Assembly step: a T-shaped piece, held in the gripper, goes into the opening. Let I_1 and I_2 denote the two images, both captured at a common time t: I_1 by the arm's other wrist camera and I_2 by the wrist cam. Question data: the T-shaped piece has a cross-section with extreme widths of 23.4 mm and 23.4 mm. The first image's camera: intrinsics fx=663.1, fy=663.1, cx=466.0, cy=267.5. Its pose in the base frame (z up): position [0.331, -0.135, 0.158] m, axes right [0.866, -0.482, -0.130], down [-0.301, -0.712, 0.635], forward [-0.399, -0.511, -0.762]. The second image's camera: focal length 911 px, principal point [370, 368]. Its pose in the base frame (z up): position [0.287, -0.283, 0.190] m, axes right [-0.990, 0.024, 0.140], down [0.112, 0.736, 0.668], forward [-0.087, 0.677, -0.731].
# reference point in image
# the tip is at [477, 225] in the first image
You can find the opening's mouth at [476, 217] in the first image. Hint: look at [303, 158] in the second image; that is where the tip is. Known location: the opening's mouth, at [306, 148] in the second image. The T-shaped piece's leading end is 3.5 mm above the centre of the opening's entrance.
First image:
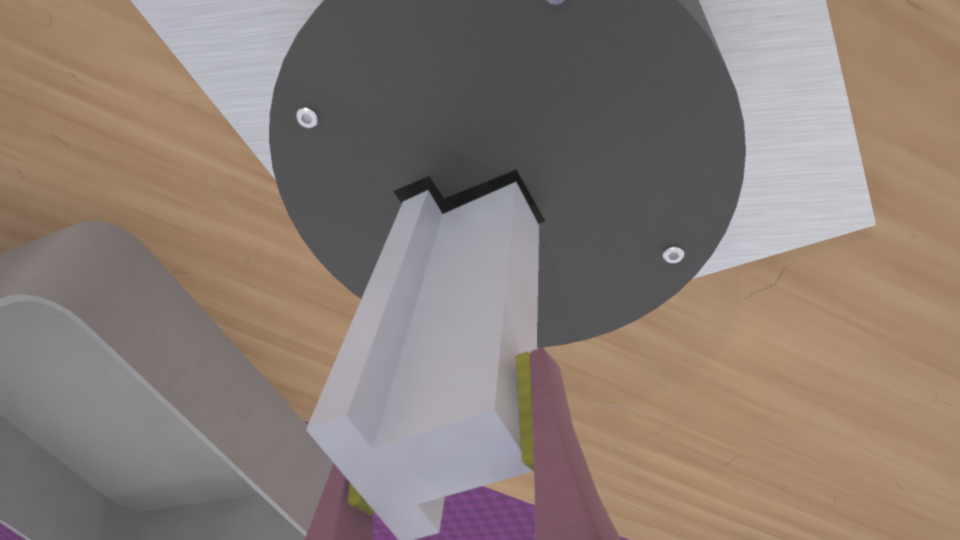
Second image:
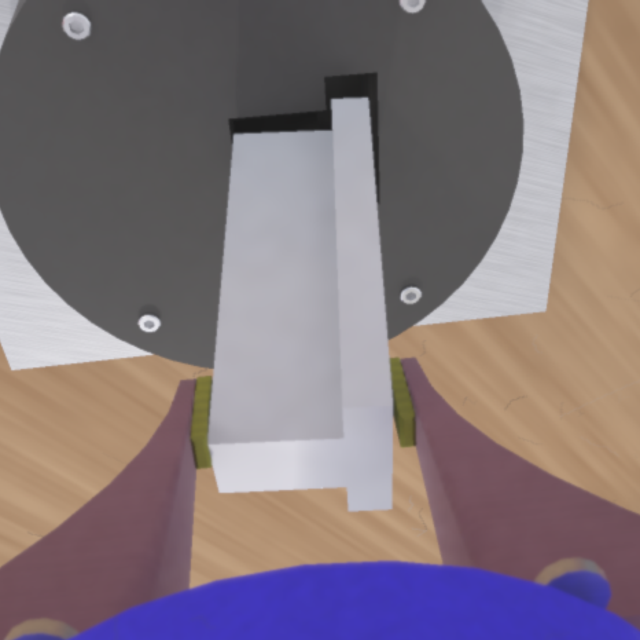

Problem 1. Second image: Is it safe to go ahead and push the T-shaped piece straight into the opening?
Not yet. Swing the T-shaped piece's tail end 6 degrees right and 6 degrees closer to the camera, pivoting on its tip. Then guide it straight in.
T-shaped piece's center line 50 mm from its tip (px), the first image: [448, 382]
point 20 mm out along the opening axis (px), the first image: [463, 276]
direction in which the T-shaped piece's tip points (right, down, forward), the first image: [0.10, -0.52, 0.85]
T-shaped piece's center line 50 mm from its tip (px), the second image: [303, 371]
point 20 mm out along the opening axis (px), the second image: [317, 208]
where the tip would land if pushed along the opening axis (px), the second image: [301, 148]
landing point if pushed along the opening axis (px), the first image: [479, 216]
